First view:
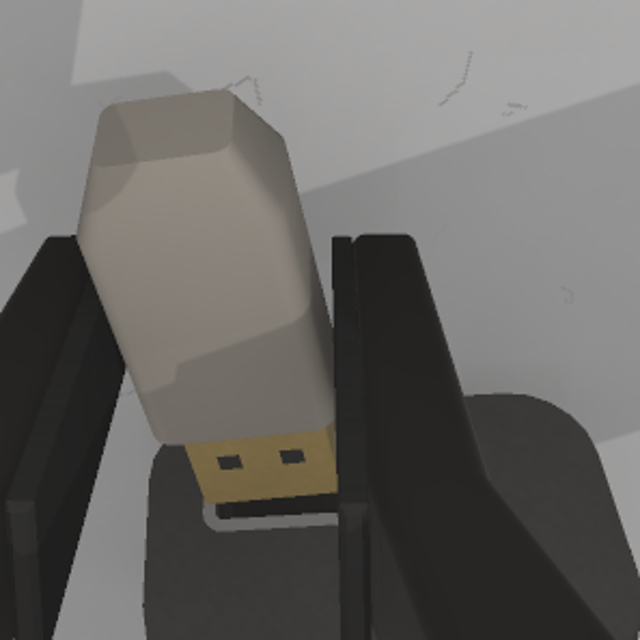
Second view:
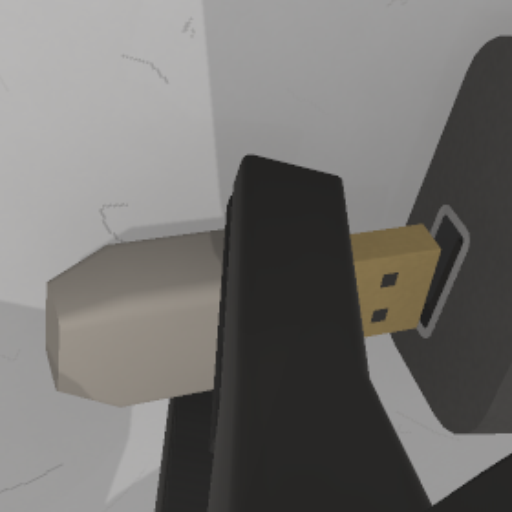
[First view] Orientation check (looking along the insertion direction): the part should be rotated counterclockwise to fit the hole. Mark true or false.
True
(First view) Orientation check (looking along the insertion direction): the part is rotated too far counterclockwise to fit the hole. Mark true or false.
False
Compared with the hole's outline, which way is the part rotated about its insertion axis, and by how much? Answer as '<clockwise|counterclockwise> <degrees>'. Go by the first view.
clockwise 4
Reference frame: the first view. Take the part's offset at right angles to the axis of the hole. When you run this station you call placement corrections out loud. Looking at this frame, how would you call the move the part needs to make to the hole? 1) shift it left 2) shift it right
2
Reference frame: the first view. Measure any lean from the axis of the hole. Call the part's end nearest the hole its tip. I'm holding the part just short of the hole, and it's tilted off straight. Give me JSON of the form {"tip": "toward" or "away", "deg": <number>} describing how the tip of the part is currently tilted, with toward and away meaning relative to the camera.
{"tip": "away", "deg": 5}
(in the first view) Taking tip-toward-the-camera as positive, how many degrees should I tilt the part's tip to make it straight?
5 degrees
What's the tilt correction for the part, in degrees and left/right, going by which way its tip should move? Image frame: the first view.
9° left
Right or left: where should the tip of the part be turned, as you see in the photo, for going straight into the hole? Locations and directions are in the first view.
left
